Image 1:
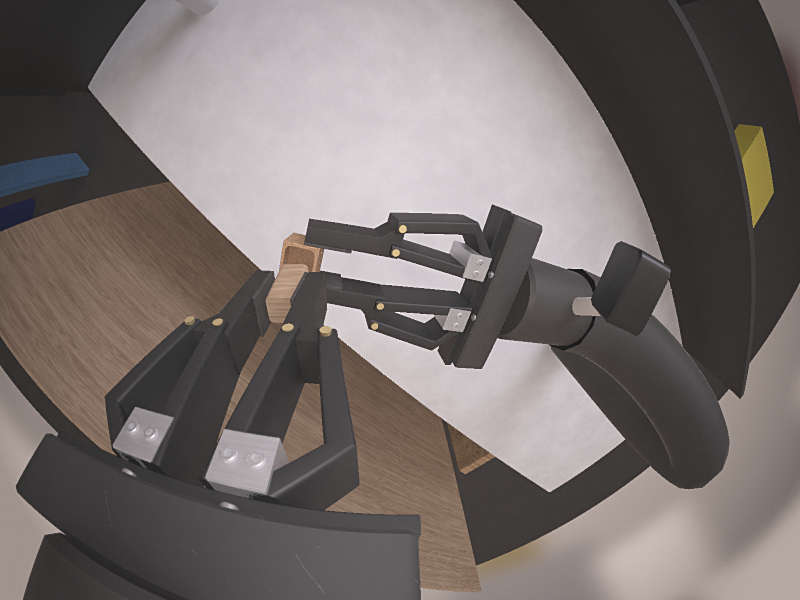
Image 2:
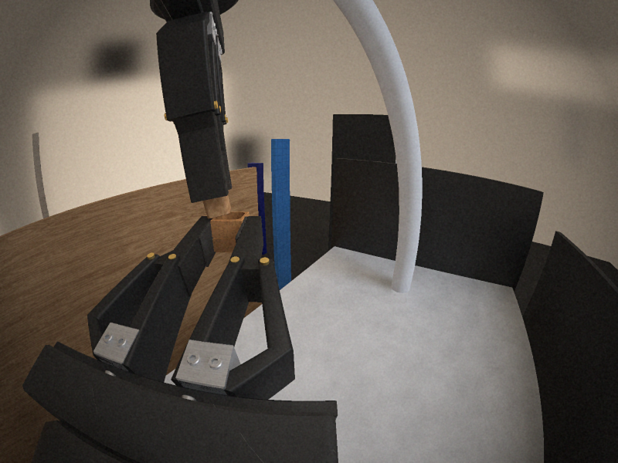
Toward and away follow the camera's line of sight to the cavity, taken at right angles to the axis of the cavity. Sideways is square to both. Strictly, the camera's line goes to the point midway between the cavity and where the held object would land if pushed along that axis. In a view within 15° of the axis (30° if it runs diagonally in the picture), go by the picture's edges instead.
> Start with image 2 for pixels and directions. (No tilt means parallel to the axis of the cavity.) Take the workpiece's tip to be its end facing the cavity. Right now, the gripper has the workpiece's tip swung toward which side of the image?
Right

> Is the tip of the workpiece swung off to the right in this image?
Yes.

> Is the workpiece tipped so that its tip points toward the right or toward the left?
Its tip points toward the right.

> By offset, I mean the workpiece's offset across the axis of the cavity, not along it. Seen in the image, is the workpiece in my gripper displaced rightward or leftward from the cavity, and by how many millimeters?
Leftward, 7.5 mm

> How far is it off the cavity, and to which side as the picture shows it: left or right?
7.5 mm to the left
